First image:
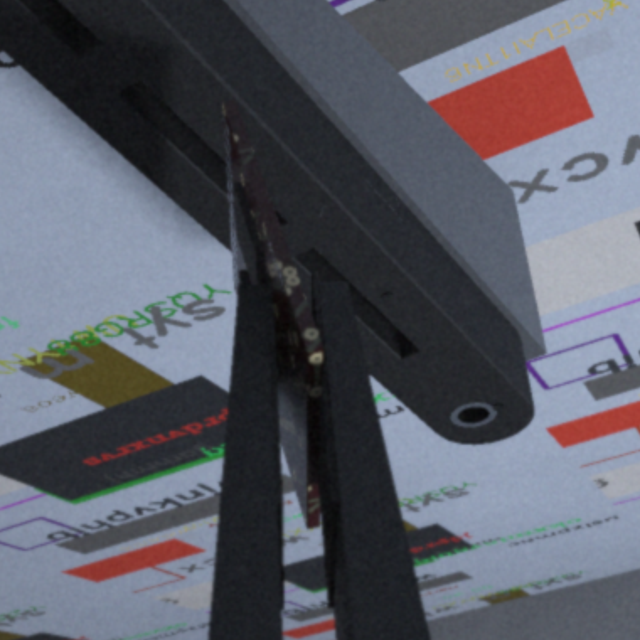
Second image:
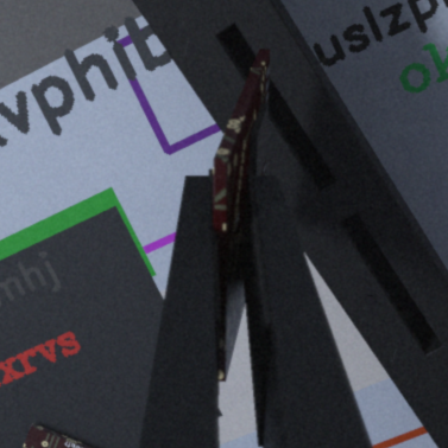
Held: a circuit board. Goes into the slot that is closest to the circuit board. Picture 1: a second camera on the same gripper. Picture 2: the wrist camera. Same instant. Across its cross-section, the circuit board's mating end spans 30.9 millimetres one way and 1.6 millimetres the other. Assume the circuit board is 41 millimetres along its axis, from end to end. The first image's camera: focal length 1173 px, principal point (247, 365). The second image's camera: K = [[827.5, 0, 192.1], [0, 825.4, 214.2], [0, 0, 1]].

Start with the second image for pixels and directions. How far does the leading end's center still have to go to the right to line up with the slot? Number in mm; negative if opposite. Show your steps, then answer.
Leading end at (262, 142), slot at (278, 111)
Gap along the axis ≈ 9.4 mm
Pushed straight in, it lands at (257, 126)
Its miss has a component of 24.5 px to the left
Scale that way ≈ 5.94 px/mm
Offset = 24.5 / 5.94 = 4.1 mm
=> +4.1

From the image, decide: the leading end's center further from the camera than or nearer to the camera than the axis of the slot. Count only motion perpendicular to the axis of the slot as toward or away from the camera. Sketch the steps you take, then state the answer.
The second image: leading end at (262, 142), slot at (278, 111)
The first image: leading end at (234, 200), slot at (208, 162)
Let g be the gap along the axis, d the offset away from the second image's camera, and s the offset to the right in the second image
s ≈ -4.1 mm
In the second image it looks 3.7 mm out along the axis: 0.27 g + 0.96 d + 0.05 s = 3.7
In the first image it looks 4.7 mm out along the axis: 0.72 g - 0.65 d + 0.25 s = 4.7
Solving: g = 9.3 mm, d = 1.5 mm
=> further

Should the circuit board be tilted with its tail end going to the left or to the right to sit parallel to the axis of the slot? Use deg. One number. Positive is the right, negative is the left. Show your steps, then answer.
Leading end at (262, 142)
30 mm back along its center line: (233, 234)
If it were straight, that would be at (280, 212)
The difference has a component of 51.8 px to the left
At about 7.87 px/mm, that's 51.8 / 7.87 = 6.6 mm
Its tail end leans asin(6.6 / 30) = 13° that way, so its leading end points to the right
=> +13

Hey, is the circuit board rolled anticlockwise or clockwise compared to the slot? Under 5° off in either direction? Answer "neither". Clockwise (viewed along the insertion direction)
clockwise

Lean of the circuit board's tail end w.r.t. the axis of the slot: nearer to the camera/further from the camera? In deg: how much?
3° further
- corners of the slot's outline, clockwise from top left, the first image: (117, 93), (140, 80), (287, 222), (266, 232)
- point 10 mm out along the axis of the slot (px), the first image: (208, 218)
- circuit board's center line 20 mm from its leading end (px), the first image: (269, 310)
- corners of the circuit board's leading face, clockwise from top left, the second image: (259, 48), (270, 48), (264, 227), (254, 226)
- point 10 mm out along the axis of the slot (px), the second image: (284, 127)
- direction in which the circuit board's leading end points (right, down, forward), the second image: [0.19, -0.47, 0.86]
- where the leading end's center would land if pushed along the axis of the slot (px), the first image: (233, 147)
